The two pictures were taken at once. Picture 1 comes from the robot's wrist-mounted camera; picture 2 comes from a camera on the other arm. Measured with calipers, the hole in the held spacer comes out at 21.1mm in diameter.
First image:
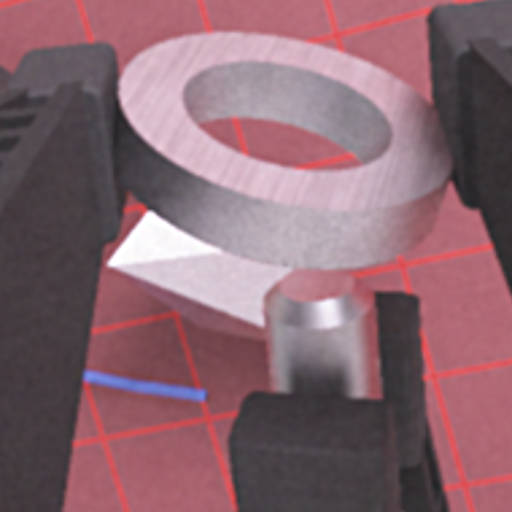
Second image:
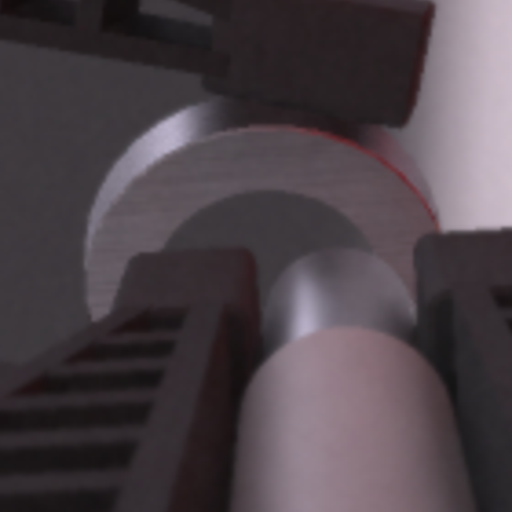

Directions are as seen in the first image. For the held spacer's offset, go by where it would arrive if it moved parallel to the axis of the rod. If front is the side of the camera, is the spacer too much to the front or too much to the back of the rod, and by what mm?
Too much to the front, 6 mm.

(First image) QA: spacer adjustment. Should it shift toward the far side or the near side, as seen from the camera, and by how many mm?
Far side, 6 mm

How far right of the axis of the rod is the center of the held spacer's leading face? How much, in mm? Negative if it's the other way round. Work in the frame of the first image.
-3

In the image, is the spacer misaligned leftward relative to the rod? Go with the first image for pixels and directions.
Yes

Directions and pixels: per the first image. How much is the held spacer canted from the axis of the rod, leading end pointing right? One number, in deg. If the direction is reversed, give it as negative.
-17

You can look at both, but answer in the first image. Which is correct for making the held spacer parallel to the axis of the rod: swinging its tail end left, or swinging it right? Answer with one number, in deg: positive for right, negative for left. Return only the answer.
-17

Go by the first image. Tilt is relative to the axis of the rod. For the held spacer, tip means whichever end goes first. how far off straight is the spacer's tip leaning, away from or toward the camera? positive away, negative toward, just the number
+7°

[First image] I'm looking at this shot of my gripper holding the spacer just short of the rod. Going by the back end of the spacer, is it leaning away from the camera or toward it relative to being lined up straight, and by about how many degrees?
Toward the camera, 7°

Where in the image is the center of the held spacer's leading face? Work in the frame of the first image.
(272, 171)

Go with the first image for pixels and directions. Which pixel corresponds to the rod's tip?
(316, 283)

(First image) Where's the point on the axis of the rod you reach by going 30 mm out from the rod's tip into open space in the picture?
(291, 24)

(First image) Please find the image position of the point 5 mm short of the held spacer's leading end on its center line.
(283, 129)

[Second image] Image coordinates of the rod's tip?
(338, 312)

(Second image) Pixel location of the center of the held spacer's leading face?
(265, 289)

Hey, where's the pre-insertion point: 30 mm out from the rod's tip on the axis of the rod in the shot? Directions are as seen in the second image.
(333, 233)

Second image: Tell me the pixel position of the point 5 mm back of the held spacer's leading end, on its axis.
(263, 261)

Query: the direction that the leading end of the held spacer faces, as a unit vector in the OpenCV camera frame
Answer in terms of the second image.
[-0.02, 0.55, -0.84]

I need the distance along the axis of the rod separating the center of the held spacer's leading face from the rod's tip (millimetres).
17

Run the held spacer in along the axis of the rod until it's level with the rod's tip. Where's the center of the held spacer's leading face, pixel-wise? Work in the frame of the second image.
(262, 339)

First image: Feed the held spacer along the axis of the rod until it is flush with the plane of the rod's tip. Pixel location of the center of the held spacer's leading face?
(287, 313)
